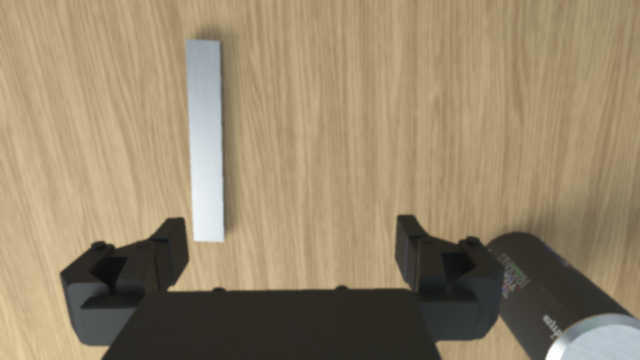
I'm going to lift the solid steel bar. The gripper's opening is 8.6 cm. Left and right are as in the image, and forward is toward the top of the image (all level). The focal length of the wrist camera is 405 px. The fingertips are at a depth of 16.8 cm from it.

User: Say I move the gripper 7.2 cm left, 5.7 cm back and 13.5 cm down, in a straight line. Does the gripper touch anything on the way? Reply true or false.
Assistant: false

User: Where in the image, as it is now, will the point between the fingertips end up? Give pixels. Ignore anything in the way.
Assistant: (209, 230)

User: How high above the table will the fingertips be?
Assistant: 2.7 cm

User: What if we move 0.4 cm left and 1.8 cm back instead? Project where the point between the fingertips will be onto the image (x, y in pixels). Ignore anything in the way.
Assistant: (283, 276)

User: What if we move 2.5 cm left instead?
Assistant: (231, 238)

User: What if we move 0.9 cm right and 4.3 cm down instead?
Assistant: (313, 201)
